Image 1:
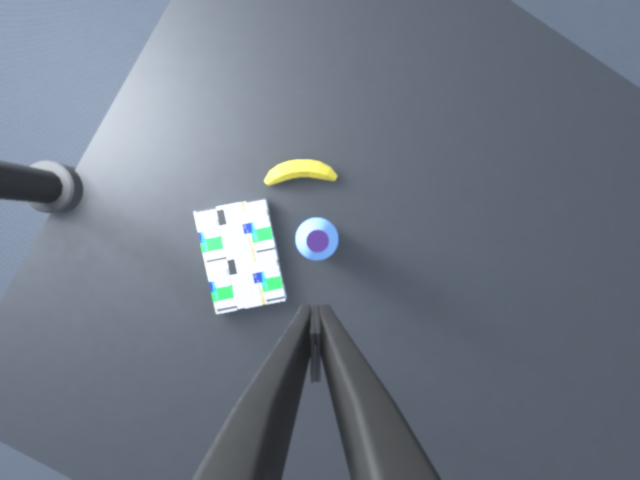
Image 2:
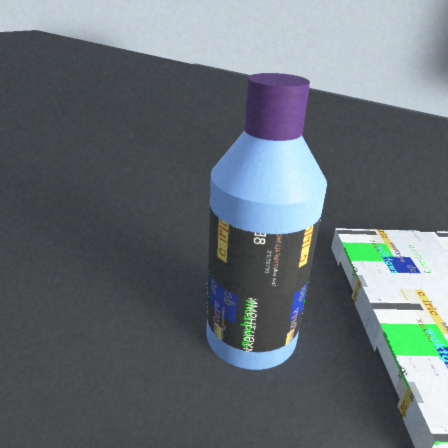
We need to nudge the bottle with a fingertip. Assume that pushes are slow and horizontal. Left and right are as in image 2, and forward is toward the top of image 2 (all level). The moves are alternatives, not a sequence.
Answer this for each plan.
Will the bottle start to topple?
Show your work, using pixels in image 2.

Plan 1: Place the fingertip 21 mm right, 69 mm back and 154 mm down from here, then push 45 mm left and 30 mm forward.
Center of mass: (260, 249)
Path: (357, 130) to (246, 106)
The push is 146 mm up, and the edge of the base is 30 mm past the center of mass.
Tipping takes table friction over about 0.2, and most tables have more.
Answer: Yes.

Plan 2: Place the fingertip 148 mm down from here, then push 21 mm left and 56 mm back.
Center of mass: (260, 249)
Path: (286, 79) to (255, 104)
The push is 152 mm up, and the edge of the base is 30 mm past the center of mass.
Tipping takes table friction over about 0.2, and most tables have more.
Answer: Yes.
